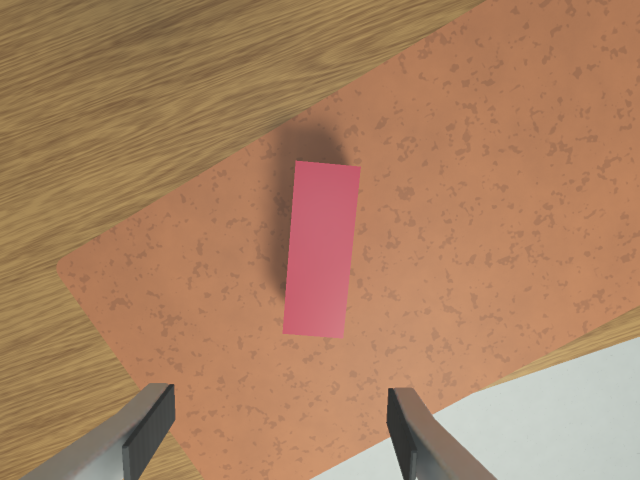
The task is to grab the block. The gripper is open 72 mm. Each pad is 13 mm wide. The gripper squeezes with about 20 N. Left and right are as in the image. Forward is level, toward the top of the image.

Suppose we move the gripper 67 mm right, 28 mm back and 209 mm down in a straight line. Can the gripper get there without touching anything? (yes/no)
no
